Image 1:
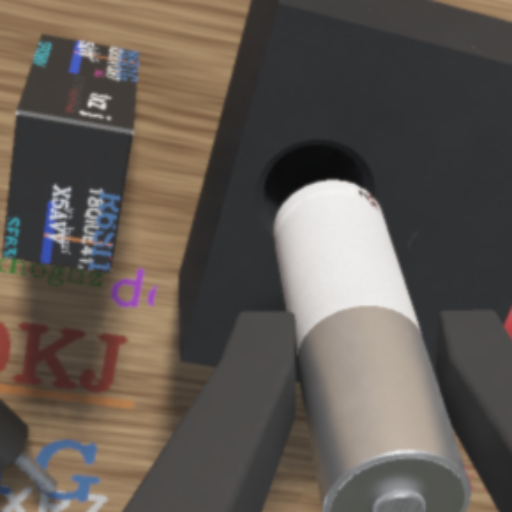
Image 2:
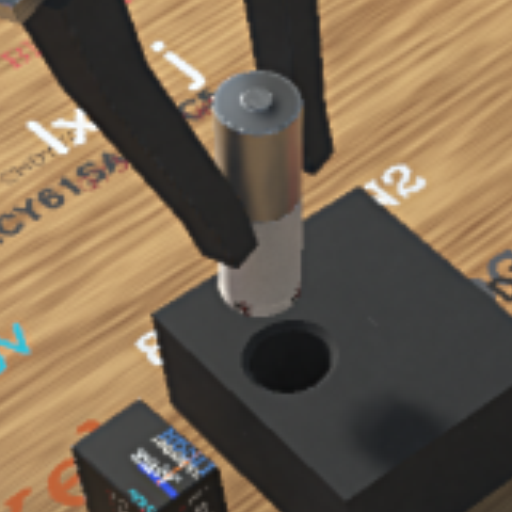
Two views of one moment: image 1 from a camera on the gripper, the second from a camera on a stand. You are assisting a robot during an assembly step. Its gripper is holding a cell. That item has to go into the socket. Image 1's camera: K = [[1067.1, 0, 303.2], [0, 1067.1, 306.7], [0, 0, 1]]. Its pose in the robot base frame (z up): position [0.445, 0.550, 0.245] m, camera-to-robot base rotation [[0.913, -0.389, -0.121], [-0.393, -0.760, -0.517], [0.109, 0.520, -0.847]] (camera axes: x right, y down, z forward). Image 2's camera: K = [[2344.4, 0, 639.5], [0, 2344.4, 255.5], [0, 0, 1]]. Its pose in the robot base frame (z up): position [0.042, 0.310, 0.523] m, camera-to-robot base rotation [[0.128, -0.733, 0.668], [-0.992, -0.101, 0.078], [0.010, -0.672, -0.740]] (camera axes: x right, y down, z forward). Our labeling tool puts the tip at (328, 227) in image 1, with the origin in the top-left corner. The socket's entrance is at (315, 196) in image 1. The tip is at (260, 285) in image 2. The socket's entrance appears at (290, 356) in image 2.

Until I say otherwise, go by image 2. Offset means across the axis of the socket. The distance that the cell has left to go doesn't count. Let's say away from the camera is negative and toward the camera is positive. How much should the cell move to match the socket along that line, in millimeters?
+3.5 mm
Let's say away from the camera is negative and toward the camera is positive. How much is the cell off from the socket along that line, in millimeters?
-3.5 mm
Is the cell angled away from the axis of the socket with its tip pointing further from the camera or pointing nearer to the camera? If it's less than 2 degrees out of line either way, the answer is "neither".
further
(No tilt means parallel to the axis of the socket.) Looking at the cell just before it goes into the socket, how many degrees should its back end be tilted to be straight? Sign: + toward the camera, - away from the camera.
-4°
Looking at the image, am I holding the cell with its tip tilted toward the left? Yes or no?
Yes
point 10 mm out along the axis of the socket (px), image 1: (321, 217)
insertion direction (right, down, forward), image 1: [-0.11, -0.52, 0.85]
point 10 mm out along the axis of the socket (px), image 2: (286, 332)
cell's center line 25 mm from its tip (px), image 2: (259, 223)
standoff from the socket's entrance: 25.9 mm
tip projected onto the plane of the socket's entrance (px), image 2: (271, 349)
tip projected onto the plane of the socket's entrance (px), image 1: (312, 171)
